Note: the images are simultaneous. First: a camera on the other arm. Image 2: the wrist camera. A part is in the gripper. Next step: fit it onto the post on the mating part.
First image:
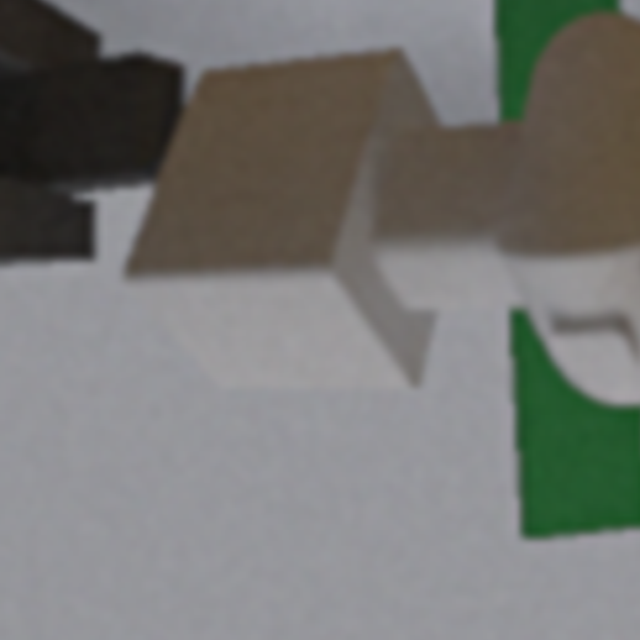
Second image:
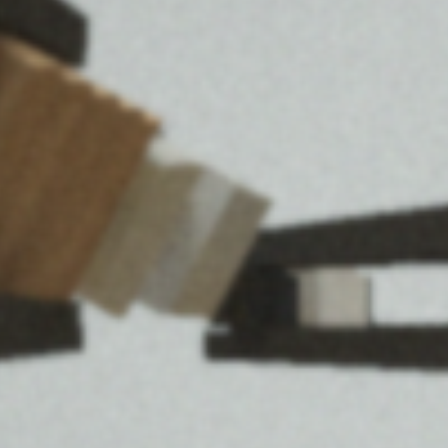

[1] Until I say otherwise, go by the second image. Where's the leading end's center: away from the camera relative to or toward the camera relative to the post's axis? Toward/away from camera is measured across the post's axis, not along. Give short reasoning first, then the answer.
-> The second image: leading end at (197, 234), post at (223, 293)
The first image: leading end at (210, 229), post at (174, 115)
Let g be the gap along the axis, d the offset away from the second image's camera, and s the offset downward in the second image
s ≈ -7.6 mm
In the second image it looks 5.5 mm out along the axis: 0.28 g + 0.96 d + 0.08 s = 5.5
In the first image it looks 1.7 mm out along the axis: 0.79 g + 0.53 d + 0.3 s = 1.7
Solving: g = 1.0 mm, d = 6.1 mm
=> away
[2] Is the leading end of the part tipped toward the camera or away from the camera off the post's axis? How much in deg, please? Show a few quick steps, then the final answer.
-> If it were straight, the part would be seen about 18° from end-on
It's seen about 22° from end-on
Its back end leans 22 - 18 = 4° away from the camera, so its leading end points toward the camera
=> 4 deg toward
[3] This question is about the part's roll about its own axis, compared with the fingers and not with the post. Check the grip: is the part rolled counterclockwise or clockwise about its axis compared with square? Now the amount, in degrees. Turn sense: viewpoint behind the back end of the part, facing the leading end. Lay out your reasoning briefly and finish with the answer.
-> Across its leading end, its midline runs from (164, 295) to (230, 173)
Square in the fingers, that would run from (197, 304) to (197, 166)
So it's rolled about 31° clockwise
=> 31 deg clockwise
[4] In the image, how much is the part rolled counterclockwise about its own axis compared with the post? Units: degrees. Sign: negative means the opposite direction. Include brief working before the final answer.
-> Across its leading end, its midline runs from (164, 295) to (230, 173)
Matched to the post, that would run from (197, 304) to (197, 166)
So it's rolled about 31° clockwise
=> -31
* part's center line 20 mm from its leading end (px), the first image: (434, 217)
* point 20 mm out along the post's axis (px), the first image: (391, 87)
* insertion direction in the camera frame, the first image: [-0.93, 0.01, 0.36]
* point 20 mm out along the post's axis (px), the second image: (182, 286)
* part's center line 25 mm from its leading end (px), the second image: (129, 215)
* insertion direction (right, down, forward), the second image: [0.06, -0.02, 1.00]
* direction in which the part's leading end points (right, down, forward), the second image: [0.12, -0.01, 0.99]
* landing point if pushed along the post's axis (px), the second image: (198, 235)
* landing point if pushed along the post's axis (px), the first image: (202, 229)
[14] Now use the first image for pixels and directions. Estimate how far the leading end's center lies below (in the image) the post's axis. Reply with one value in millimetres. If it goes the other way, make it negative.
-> 9.5
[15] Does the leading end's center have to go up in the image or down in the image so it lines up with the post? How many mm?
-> 9.5 mm up
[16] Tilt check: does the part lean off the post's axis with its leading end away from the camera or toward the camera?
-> toward
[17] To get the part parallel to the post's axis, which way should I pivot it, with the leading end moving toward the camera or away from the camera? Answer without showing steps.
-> away
